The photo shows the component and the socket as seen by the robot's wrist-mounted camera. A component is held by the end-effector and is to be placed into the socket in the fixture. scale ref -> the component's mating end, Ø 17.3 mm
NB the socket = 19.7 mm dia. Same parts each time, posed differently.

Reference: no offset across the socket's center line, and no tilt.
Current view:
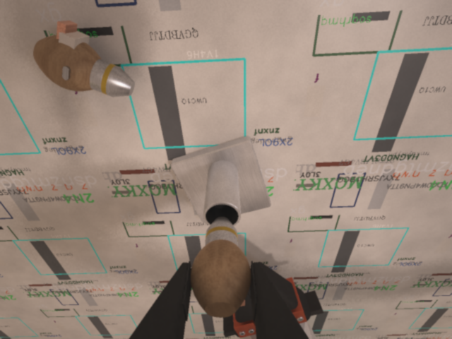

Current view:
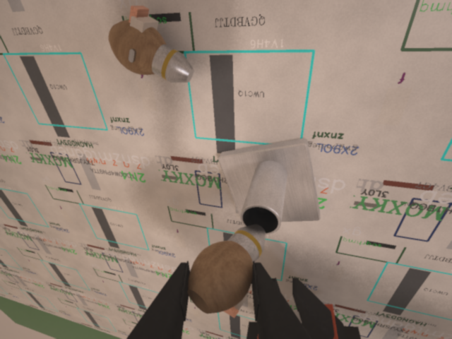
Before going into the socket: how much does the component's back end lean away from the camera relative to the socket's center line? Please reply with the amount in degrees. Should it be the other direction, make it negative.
2
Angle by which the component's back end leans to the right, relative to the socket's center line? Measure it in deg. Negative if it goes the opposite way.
-22
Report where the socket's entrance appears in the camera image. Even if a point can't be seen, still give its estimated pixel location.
(260, 220)

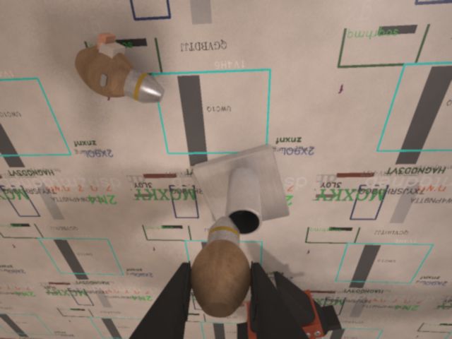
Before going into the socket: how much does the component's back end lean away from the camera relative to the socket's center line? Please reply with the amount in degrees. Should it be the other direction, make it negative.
3
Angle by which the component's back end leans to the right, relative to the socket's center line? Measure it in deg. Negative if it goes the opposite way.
0
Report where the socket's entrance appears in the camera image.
(243, 222)

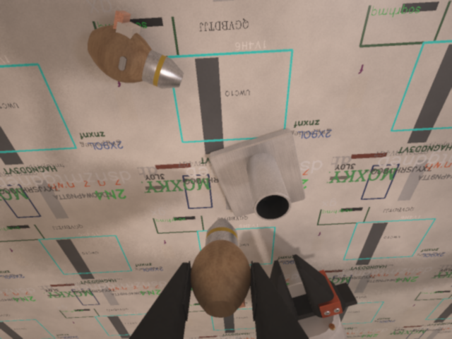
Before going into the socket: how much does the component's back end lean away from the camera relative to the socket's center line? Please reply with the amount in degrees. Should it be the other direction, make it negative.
-3
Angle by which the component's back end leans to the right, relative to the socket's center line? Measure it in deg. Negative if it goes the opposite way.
-1
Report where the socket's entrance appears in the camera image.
(272, 207)

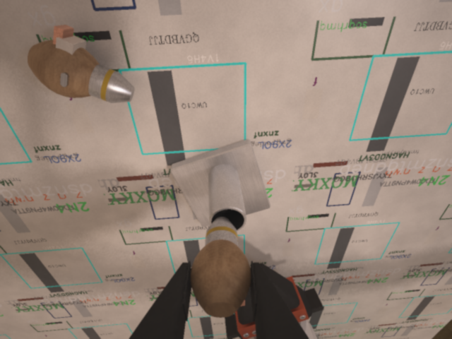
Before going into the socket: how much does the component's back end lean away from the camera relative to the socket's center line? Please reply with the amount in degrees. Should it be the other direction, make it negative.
0
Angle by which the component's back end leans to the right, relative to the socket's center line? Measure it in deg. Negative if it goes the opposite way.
-4
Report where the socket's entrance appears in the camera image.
(227, 221)

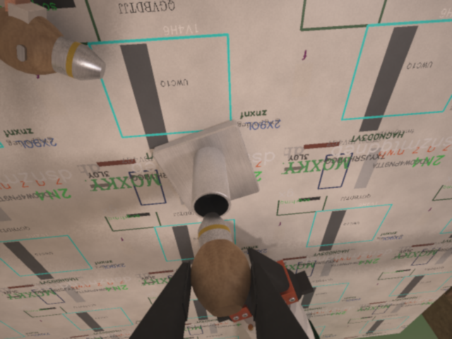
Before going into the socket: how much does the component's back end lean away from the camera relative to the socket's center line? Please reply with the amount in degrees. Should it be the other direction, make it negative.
4
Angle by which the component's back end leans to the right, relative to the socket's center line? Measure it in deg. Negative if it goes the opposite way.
5
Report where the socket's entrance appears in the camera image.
(211, 206)
